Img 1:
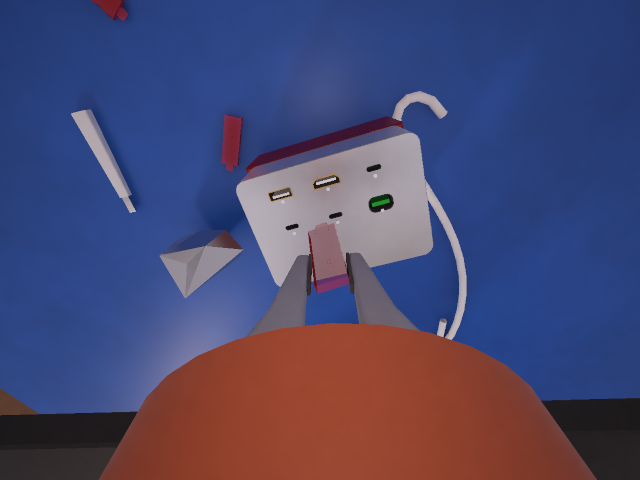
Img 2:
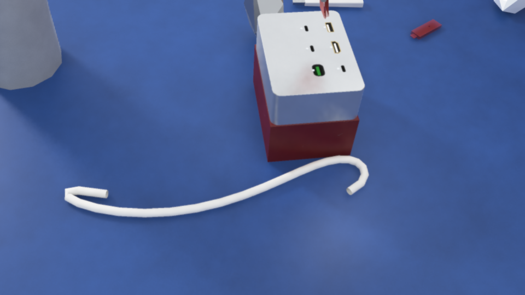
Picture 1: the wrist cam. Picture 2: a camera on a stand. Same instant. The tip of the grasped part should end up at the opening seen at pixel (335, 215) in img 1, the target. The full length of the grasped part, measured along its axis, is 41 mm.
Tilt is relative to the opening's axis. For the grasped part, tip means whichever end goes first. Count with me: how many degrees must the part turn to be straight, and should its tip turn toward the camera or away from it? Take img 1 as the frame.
8 degrees, away from the camera.

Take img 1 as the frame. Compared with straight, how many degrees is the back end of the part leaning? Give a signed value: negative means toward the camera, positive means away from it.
+8°

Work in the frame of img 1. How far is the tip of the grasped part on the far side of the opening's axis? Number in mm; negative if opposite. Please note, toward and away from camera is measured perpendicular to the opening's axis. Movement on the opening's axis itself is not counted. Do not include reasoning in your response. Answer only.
-7

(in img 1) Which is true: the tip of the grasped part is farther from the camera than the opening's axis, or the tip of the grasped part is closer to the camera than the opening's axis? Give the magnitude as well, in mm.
closer, 7 mm

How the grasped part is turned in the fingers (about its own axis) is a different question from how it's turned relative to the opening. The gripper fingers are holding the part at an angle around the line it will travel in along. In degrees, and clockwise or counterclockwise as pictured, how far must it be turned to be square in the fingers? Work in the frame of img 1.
16 degrees, clockwise

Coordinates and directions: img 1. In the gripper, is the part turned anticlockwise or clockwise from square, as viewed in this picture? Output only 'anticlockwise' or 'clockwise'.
anticlockwise

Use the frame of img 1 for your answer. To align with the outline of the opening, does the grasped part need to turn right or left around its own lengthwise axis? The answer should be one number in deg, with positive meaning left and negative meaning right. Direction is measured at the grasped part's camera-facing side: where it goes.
-3

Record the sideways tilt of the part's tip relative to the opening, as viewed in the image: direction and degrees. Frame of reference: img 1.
Left, 6°
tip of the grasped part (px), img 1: (320, 224)
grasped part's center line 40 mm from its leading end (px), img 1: (332, 282)
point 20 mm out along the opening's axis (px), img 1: (337, 230)
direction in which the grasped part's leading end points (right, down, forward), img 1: [-0.10, -0.57, 0.82]
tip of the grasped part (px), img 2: (324, 16)
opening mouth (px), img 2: (312, 48)
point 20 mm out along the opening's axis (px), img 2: (315, 29)
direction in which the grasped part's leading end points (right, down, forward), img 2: [0.11, 0.56, 0.82]
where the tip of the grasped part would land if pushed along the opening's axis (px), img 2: (320, 43)
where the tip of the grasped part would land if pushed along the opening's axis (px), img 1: (321, 205)
